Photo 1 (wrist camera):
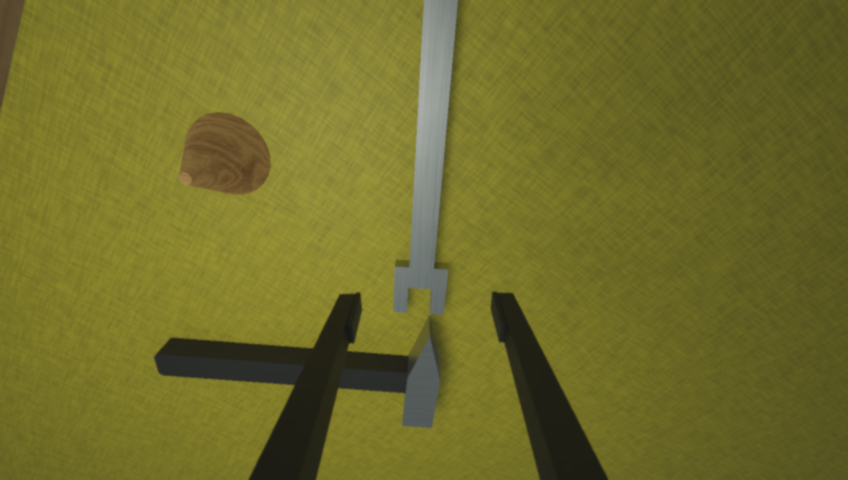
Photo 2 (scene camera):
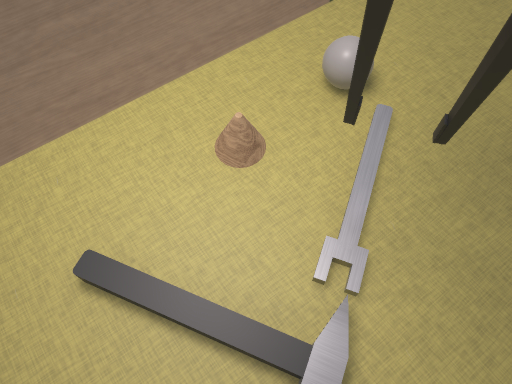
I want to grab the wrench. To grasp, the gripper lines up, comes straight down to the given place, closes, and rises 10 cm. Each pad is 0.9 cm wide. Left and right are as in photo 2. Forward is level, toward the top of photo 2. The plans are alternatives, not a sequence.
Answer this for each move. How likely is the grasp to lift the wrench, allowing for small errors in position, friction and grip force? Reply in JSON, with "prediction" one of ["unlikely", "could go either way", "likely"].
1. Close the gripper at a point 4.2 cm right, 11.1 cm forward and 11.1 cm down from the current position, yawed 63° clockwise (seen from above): {"prediction": "unlikely"}
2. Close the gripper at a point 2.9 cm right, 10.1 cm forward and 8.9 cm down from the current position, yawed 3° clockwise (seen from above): {"prediction": "unlikely"}
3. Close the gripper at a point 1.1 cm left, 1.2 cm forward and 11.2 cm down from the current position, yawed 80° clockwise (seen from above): {"prediction": "unlikely"}
